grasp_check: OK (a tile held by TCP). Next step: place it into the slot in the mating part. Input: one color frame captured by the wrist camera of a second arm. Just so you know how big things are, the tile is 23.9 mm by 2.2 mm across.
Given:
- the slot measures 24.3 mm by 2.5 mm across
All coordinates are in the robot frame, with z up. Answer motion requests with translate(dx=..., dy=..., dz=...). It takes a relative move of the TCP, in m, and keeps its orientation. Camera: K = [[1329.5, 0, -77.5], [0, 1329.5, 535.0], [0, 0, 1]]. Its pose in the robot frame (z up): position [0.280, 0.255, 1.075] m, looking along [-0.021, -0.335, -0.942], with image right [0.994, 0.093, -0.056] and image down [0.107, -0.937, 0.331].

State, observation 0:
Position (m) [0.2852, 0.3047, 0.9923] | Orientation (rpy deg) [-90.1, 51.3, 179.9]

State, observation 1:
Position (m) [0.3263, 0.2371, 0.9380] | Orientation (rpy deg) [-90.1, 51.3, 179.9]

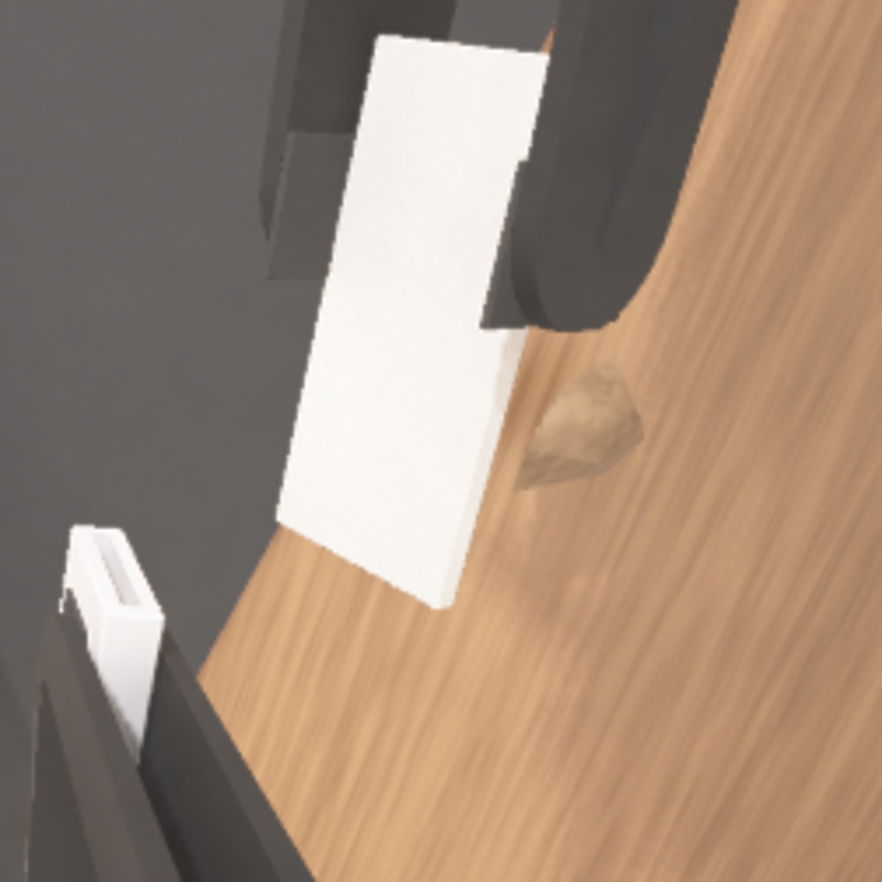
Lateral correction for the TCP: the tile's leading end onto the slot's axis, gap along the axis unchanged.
translate(dx=-0.0236, dy=0.0003, dz=-0.0183)

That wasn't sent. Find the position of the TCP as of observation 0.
[0.2852, 0.3047, 0.9923]
